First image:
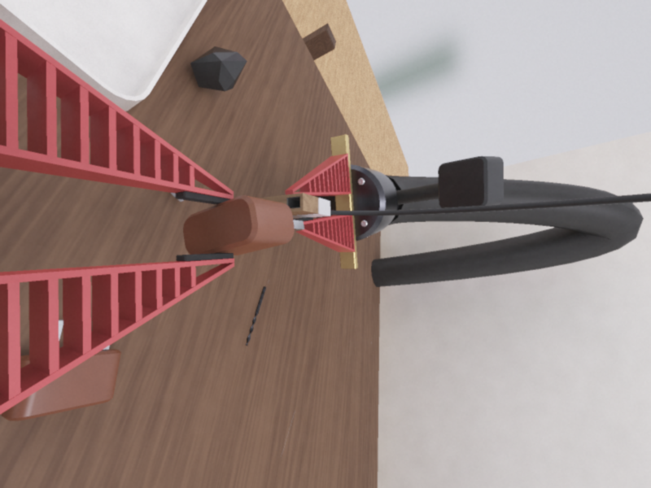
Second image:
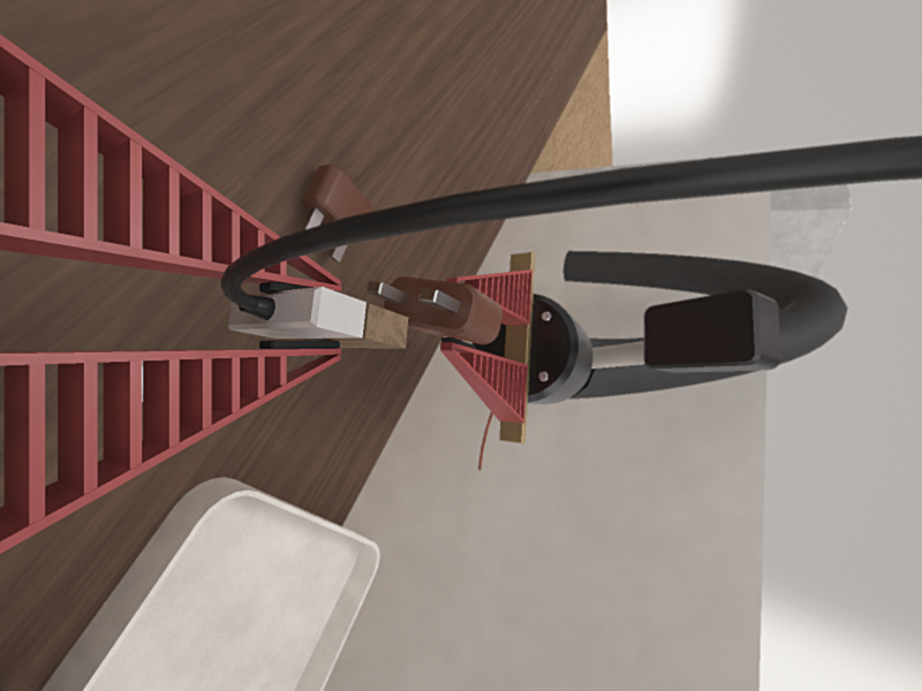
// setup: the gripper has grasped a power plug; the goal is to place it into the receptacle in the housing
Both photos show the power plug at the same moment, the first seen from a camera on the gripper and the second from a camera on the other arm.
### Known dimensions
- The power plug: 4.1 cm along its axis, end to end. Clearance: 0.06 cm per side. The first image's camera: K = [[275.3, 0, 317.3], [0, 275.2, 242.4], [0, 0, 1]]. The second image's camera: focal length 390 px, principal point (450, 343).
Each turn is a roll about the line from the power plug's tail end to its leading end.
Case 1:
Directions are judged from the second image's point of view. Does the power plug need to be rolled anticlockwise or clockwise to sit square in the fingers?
Anticlockwise

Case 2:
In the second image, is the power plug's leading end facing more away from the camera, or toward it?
Toward
